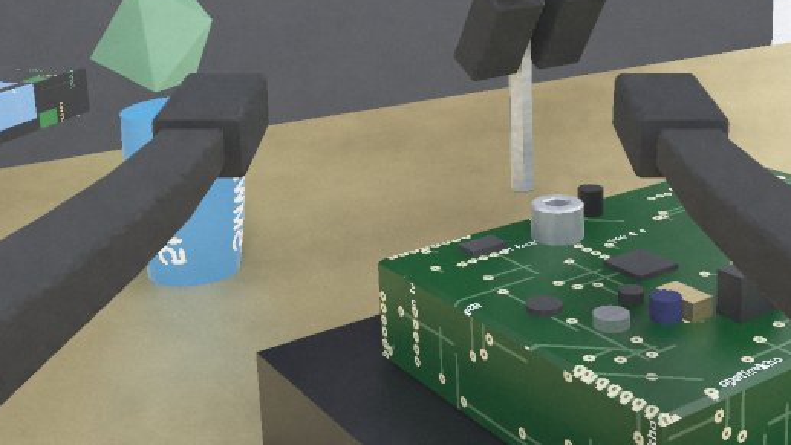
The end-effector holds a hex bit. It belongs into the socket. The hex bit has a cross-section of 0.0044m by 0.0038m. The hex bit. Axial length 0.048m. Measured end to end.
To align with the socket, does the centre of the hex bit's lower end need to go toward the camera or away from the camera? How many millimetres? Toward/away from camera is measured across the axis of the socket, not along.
toward, 6.8 mm
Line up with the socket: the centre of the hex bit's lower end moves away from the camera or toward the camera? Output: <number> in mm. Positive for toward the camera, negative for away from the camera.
6.8
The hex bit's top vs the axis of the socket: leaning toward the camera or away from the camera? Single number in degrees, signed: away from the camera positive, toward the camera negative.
0
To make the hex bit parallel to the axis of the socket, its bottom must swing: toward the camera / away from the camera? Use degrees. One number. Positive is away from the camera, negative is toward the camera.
0
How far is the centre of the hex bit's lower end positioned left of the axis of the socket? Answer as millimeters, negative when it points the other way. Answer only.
6.1
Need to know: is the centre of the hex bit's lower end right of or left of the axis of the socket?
left
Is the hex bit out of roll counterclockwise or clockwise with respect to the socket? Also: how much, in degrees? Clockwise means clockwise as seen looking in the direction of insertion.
Unclear from this view: somewhere between 6° clockwise and 24° counterclockwise. I'd look again from closer, or from another side.
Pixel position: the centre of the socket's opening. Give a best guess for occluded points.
[557, 202]
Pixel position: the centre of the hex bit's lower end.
[522, 189]
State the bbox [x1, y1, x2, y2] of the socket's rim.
[544, 198, 569, 206]
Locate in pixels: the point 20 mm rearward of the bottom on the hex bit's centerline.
[520, 82]
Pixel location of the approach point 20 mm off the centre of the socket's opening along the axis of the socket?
[555, 91]
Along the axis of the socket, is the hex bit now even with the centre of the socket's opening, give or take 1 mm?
yes
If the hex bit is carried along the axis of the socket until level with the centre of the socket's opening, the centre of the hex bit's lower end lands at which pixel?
[522, 190]
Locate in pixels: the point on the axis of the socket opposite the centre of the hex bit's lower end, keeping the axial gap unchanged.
[557, 201]
